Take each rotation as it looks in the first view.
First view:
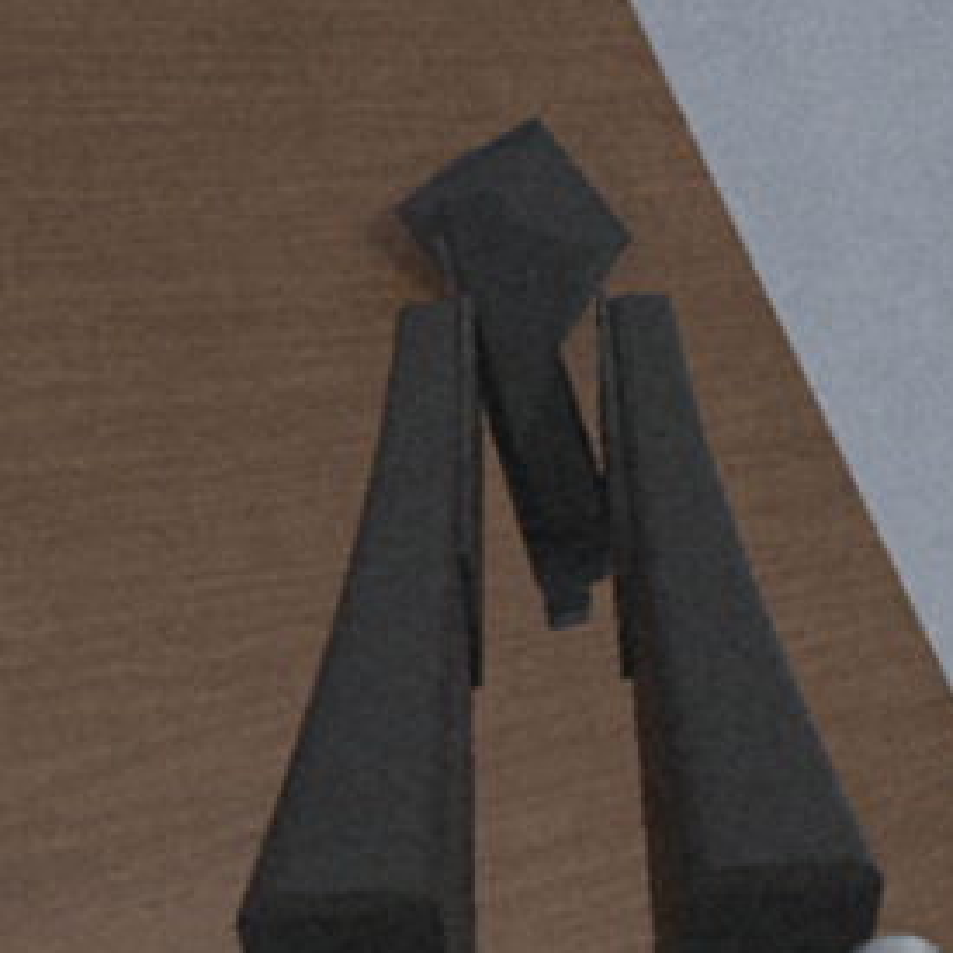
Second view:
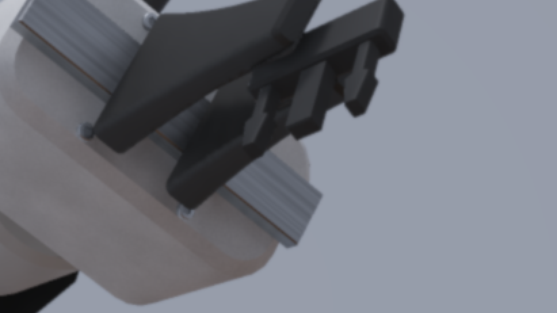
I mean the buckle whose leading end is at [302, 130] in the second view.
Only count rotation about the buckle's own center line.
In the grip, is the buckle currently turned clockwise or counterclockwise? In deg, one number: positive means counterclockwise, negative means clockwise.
13

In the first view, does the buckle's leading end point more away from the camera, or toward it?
away

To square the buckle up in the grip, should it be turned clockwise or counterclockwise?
clockwise
